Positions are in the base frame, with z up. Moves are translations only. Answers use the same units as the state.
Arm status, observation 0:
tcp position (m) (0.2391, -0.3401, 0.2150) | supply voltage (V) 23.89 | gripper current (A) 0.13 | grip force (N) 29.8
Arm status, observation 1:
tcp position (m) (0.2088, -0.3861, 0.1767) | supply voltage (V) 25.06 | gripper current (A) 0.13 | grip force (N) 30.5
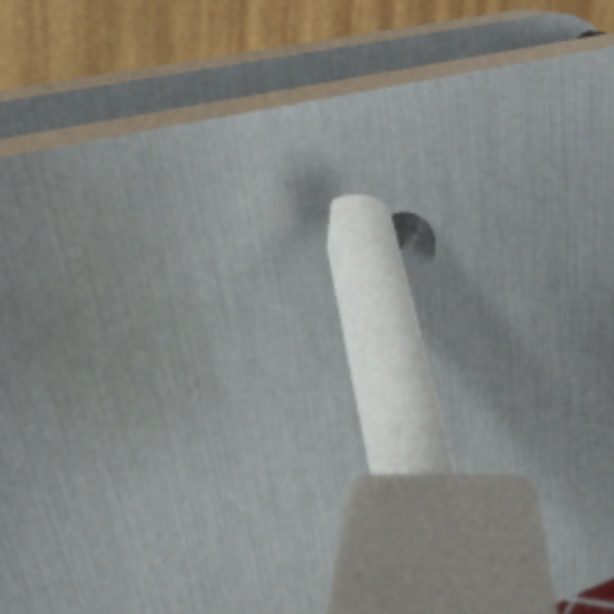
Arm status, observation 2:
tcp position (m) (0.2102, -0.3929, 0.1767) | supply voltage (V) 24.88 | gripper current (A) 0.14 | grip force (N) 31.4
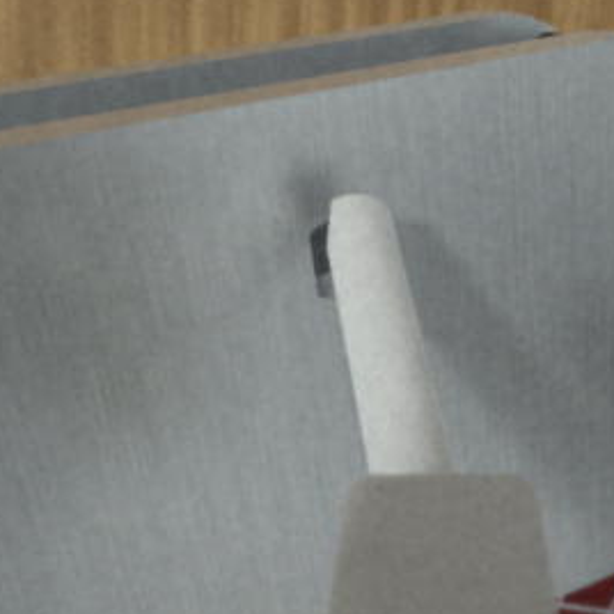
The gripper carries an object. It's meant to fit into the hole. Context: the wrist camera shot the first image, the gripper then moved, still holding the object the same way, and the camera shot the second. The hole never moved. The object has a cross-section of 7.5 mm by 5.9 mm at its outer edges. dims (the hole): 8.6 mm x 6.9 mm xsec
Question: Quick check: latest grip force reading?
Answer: 31.4 N
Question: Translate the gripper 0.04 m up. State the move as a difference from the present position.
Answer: (0.0000, 0.0000, 0.0400)
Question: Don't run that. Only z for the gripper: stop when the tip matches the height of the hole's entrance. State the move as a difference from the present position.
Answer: (0.0000, 0.0000, -0.0061)
